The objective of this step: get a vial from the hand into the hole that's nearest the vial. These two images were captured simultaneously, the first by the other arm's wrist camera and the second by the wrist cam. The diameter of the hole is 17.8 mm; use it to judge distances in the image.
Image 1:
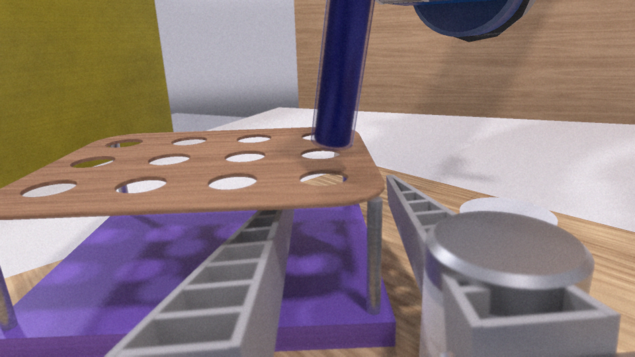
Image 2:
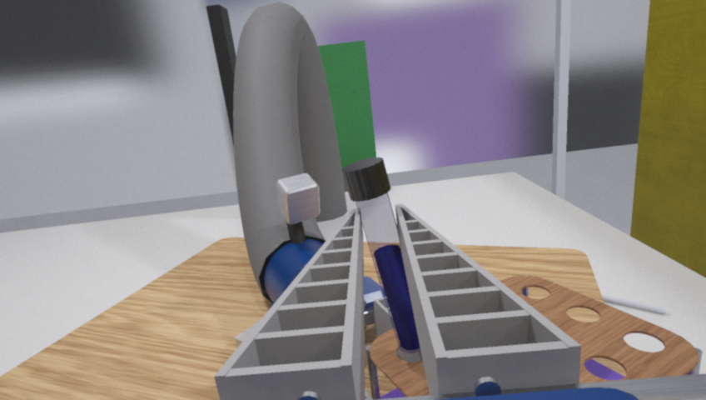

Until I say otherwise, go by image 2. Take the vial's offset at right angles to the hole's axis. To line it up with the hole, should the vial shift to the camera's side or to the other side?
the other side
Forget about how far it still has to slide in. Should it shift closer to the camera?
No
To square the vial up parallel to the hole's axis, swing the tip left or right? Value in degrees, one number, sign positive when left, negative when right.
9
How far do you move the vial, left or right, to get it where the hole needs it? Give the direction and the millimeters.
1.1 mm left
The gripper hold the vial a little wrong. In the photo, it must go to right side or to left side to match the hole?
Left side
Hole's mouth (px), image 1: x=323, y=177
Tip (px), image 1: x=331, y=144
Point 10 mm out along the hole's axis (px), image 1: x=322, y=150
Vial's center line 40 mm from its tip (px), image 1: x=346, y=31
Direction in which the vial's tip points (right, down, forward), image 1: [-0.11, 0.91, 0.39]
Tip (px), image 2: x=413, y=344
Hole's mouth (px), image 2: x=412, y=351
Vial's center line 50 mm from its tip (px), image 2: x=389, y=259
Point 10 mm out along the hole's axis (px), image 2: x=410, y=335
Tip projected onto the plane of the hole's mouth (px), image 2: x=414, y=360
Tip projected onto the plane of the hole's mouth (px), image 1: x=332, y=170
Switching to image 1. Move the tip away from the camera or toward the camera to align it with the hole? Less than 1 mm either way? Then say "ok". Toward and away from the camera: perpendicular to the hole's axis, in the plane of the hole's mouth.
Toward
